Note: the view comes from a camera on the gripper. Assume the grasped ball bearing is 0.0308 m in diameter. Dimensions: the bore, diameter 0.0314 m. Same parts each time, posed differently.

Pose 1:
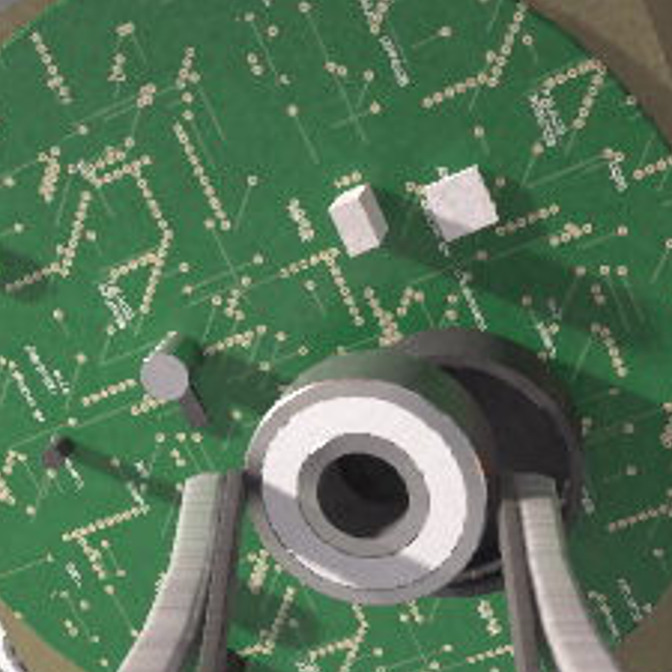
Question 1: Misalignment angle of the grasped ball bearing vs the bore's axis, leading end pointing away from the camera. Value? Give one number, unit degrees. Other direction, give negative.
-2

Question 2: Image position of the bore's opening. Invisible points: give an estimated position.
[450, 480]

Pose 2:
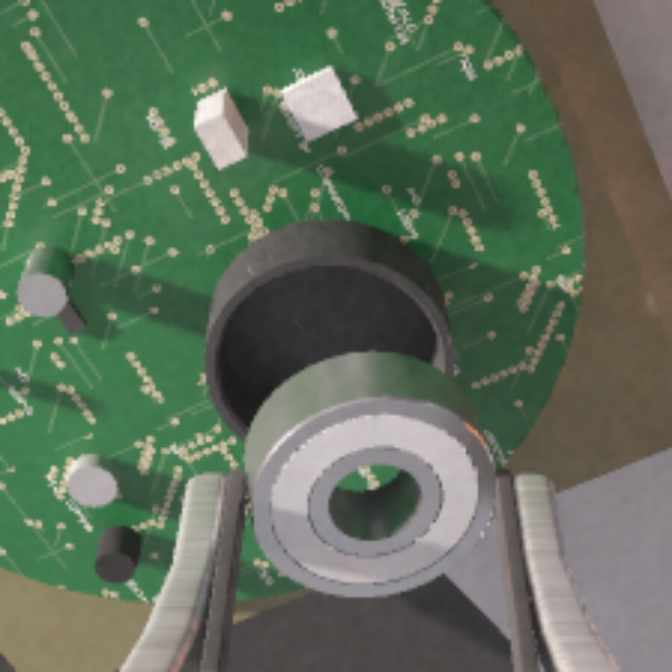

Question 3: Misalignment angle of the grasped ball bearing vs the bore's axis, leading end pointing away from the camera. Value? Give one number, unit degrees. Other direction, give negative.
-1

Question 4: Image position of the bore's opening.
[330, 368]

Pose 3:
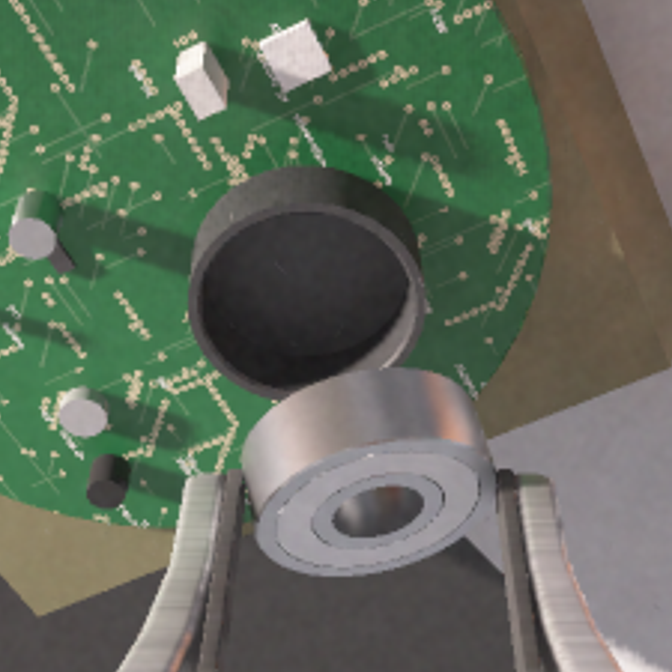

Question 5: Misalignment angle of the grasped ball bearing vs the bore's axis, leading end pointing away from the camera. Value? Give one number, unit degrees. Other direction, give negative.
-18

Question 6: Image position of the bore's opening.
[307, 308]

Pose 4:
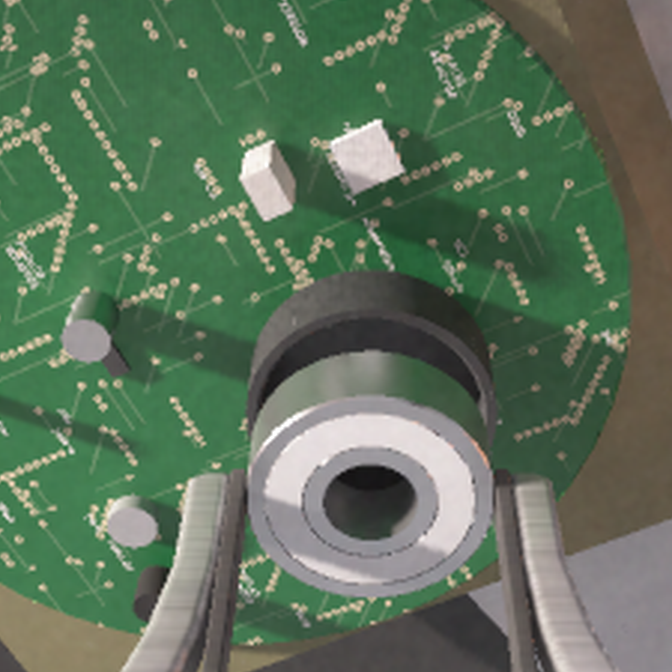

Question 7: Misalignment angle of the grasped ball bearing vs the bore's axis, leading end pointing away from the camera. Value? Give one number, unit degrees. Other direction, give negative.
0

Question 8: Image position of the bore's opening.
[371, 419]

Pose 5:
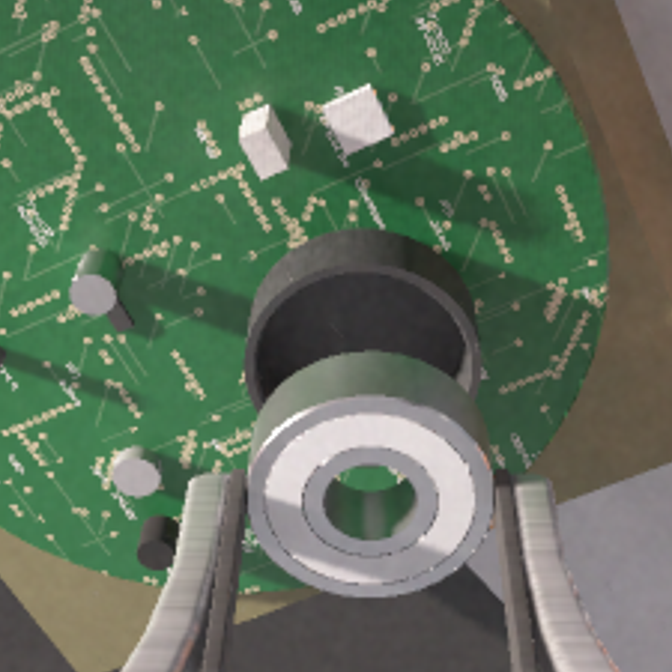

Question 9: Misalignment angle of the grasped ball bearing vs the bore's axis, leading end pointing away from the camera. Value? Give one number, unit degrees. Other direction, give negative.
0

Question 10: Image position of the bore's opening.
[362, 370]

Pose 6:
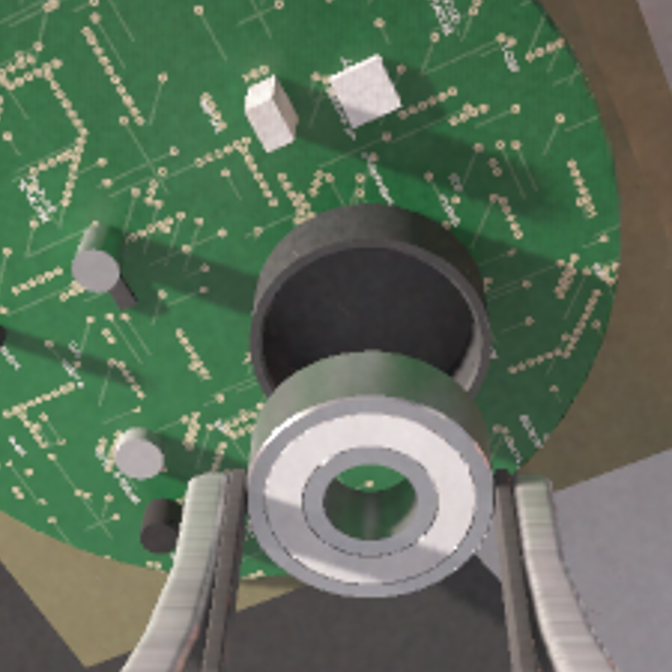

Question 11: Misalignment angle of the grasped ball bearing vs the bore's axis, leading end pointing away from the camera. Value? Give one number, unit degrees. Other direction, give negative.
0

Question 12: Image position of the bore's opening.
[370, 348]

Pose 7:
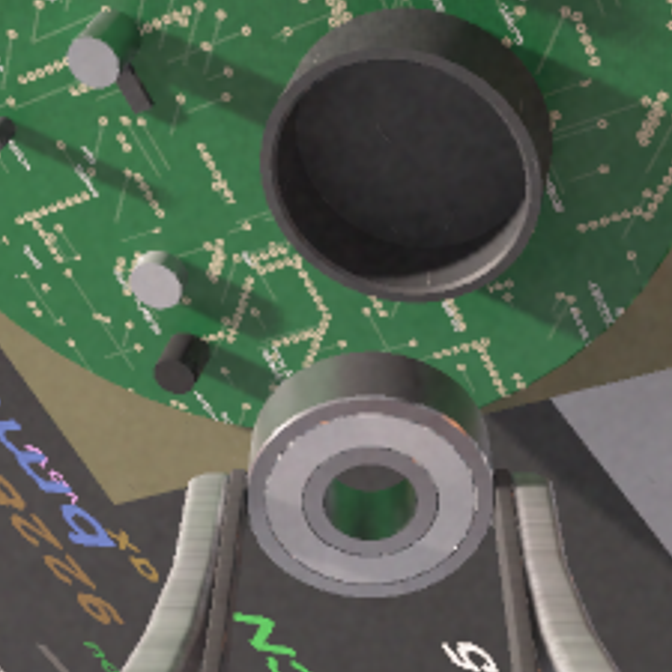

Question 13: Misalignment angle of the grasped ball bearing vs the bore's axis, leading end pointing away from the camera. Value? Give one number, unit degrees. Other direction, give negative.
+9

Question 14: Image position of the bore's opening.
[398, 183]

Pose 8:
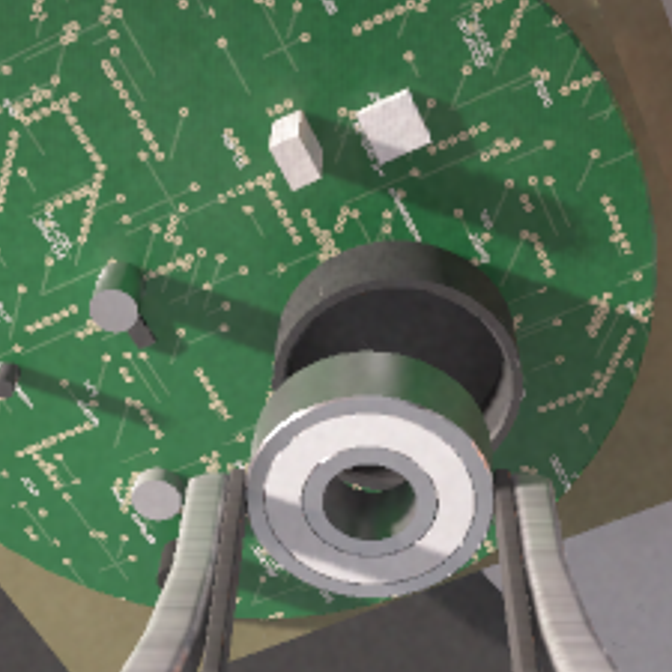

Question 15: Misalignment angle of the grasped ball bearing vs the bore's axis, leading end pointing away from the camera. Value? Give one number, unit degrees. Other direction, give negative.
0

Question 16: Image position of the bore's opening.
[397, 390]
